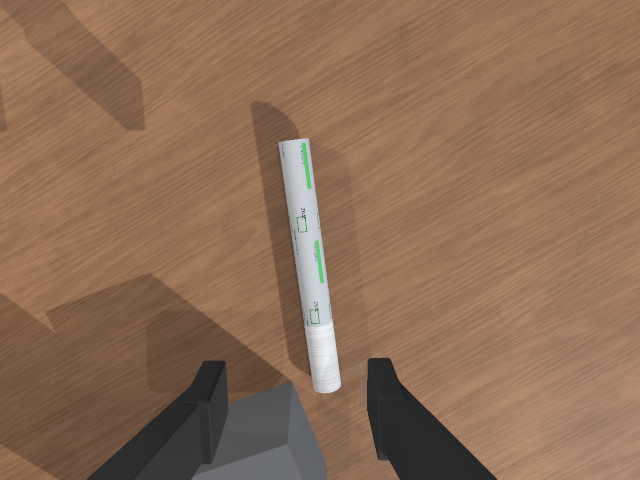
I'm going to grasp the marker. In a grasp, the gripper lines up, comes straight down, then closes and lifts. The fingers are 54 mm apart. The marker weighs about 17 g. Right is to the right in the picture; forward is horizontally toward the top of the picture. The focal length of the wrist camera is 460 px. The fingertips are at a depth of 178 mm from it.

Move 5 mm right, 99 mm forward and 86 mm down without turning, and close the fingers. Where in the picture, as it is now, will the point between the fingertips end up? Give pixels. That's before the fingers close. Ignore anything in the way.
(309, 132)

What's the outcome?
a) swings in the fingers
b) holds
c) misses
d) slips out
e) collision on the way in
b

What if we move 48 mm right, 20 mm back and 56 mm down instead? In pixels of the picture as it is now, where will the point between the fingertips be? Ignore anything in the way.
(393, 366)

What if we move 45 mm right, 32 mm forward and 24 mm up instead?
(434, 331)

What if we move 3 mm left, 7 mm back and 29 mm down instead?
(292, 367)
